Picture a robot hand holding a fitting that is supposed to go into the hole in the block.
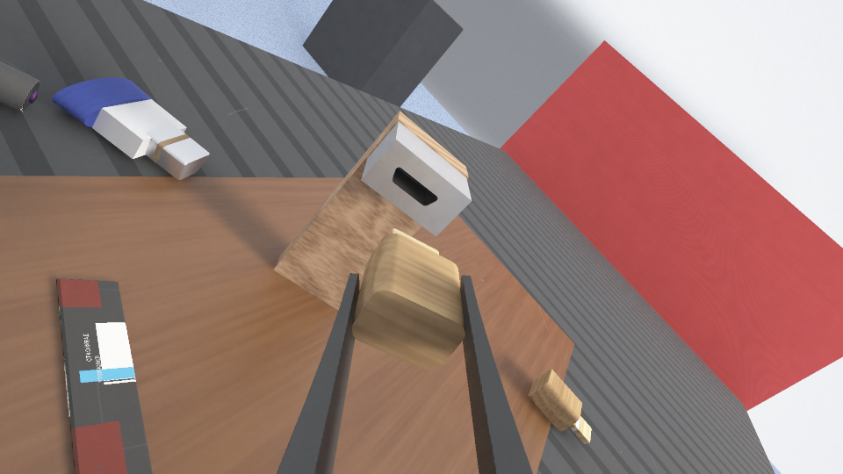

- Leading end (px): (413, 244)
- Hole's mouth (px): (413, 188)
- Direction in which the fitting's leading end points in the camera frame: [0.01, -0.48, 0.88]
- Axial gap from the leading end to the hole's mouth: 23.2 mm
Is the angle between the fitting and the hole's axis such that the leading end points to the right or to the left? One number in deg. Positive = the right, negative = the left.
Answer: 1
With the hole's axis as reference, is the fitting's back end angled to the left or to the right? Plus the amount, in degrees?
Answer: Left, 1°
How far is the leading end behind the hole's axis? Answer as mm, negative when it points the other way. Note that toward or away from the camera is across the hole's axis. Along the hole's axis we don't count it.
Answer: 10.8
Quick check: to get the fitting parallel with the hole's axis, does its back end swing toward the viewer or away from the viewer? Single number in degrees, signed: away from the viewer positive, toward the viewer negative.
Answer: 1
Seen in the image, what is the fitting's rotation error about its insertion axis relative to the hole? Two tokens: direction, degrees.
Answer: anticlockwise 10
